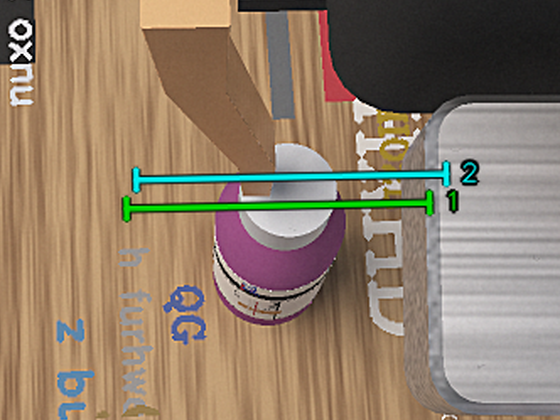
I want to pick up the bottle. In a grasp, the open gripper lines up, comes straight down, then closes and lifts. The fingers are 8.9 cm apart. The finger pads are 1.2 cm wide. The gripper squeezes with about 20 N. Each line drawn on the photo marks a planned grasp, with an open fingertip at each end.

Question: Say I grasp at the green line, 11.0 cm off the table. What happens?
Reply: It's held firmly, and lifts cleanly.
